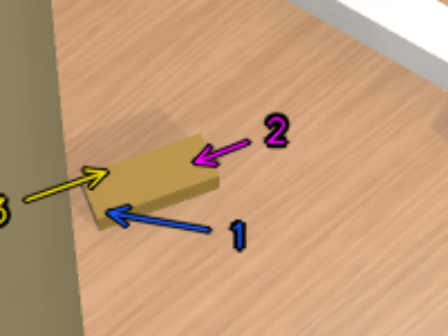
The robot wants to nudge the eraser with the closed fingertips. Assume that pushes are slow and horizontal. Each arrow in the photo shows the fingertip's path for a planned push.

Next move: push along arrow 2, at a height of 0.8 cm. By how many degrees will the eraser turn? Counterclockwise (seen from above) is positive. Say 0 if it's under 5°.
0
